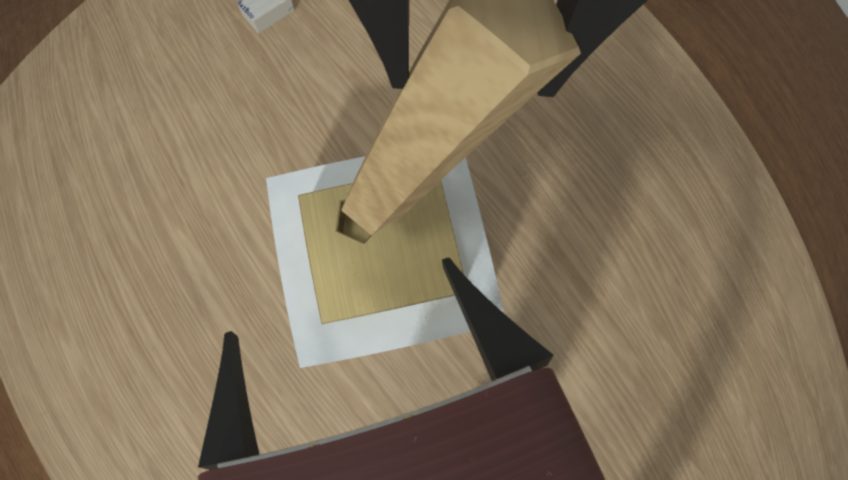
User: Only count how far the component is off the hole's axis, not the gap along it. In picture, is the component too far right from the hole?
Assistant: Yes
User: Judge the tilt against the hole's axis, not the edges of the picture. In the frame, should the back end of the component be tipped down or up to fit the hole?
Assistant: down
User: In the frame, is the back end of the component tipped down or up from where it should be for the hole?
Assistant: up
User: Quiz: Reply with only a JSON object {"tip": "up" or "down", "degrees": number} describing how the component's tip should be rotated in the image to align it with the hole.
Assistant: {"tip": "up", "degrees": 4}
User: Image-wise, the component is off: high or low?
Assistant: Low
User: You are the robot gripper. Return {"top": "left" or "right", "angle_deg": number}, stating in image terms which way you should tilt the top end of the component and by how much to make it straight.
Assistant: {"top": "left", "angle_deg": 15}
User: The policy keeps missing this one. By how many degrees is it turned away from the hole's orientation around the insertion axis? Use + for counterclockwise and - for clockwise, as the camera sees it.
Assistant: -14°
